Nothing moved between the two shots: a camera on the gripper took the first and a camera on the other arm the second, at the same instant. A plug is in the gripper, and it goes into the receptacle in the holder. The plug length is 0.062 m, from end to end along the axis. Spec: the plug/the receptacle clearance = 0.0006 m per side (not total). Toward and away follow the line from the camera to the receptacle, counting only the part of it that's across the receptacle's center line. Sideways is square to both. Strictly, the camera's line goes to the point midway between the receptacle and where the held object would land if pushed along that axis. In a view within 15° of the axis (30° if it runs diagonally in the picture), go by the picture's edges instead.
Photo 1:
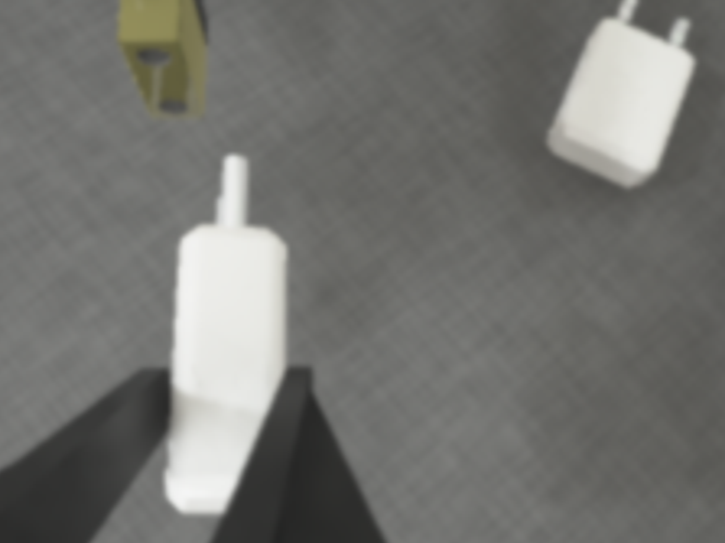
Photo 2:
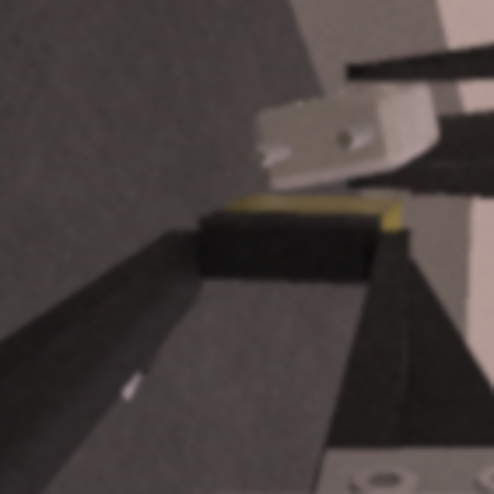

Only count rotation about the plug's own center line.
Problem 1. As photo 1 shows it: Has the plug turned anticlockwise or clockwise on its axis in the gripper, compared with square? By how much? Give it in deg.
12° clockwise
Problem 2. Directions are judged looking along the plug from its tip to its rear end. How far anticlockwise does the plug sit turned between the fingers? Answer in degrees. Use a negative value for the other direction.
12
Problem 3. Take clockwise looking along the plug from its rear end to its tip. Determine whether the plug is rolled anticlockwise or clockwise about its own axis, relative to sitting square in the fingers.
Clockwise
